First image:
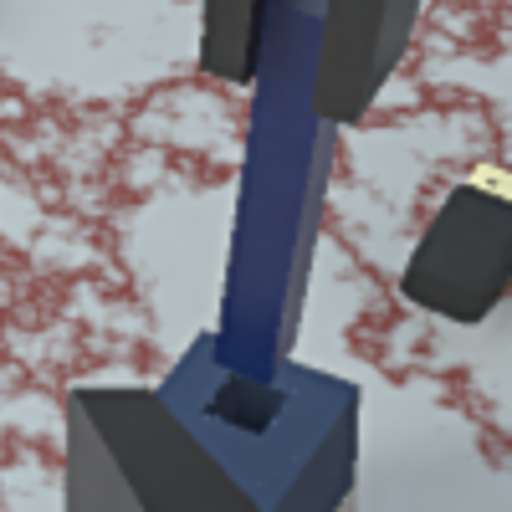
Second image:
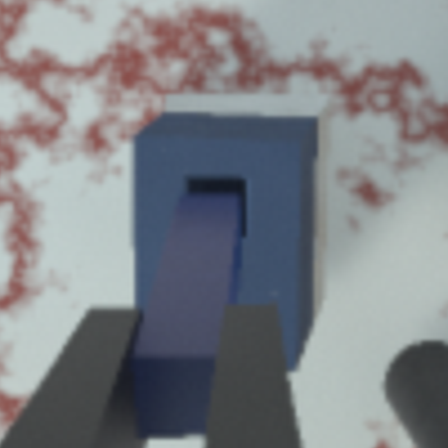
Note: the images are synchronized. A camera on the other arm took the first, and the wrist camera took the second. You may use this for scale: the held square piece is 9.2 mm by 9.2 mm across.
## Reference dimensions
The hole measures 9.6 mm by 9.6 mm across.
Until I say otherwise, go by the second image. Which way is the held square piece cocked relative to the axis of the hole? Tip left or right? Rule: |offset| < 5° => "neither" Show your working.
Tip at [210, 224]
50 mm back along its center line: [190, 332]
If it were straight, that would be at [134, 325]
The difference has a component of 54.9 px right
At about 8.25 px/mm, that's 54.9 / 8.25 = 6.7 mm
Its back end leans asin(6.7 / 50) = 8° that way, so its tip points left
So: left
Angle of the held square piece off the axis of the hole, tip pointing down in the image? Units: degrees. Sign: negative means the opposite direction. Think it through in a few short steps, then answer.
Tip at [210, 224]
50 mm back along its center line: [190, 332]
If it were straight, that would be at [134, 325]
The difference has a component of 6.2 px down in the image
At about 8.04 px/mm, that's 6.2 / 8.04 = 0.8 mm
Its back end leans asin(0.8 / 50) = 1° that way, so its tip points up in the image
So: -1
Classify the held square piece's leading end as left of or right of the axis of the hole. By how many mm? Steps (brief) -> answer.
Tip at [210, 224], hole at [216, 207]
Gap along the axis ≈ 11.4 mm
Pushed straight in, it lands at [223, 207]
Its miss has a component of 7.0 px right
Scale that way ≈ 6.22 px/mm
Offset = 7.0 / 6.22 = 1.1 mm
So: right, 1.1 mm
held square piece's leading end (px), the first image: [253, 353]
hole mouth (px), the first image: [247, 402]
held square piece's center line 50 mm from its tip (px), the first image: [296, 111]
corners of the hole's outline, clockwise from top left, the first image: [234, 371], [291, 392], [261, 433], [204, 412]
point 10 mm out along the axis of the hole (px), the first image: [247, 357]
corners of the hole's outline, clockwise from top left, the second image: [186, 176], [246, 178], [246, 238], [186, 235]
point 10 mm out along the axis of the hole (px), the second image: [205, 222]
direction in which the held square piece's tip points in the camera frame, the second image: [0.00, -0.31, 0.95]
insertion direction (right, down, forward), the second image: [0.13, -0.30, 0.95]
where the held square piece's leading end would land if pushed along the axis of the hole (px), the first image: [254, 404]
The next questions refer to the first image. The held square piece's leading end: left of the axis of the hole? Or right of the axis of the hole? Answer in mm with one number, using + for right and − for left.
1.0
